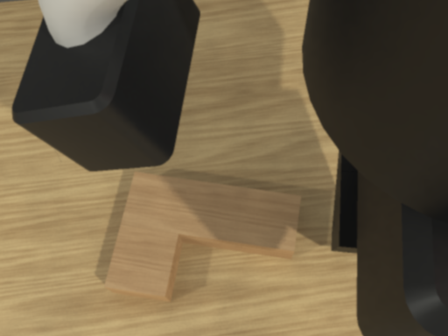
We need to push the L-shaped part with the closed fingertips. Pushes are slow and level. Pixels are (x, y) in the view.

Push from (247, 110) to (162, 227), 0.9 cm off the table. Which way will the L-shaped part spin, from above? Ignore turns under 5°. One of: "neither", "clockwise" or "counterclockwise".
counterclockwise

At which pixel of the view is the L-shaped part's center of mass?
(195, 227)

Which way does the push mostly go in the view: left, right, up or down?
down
